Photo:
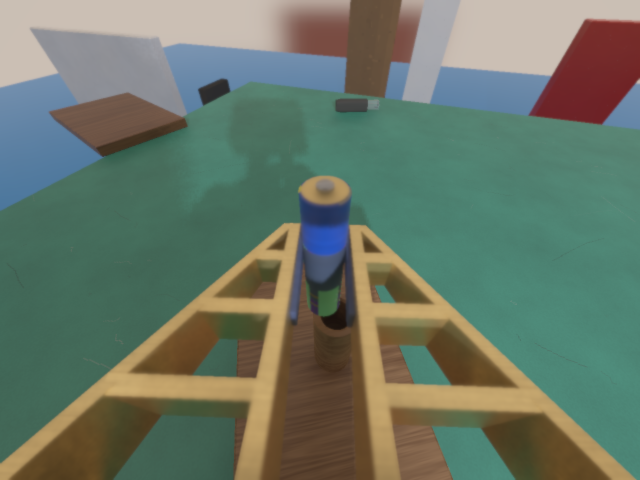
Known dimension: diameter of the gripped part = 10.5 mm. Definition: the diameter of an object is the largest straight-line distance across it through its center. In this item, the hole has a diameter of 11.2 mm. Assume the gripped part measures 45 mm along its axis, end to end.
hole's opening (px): [336, 313]
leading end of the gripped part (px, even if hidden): [323, 301]
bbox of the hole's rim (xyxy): [320, 299, 352, 329]
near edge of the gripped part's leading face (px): [322, 316]
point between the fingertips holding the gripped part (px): [324, 231]
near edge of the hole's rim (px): [335, 329]
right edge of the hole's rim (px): [352, 314]
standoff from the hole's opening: 7 mm
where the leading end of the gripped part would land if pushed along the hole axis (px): [323, 312]
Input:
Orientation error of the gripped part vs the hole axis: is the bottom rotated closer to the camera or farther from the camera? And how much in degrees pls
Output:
0°
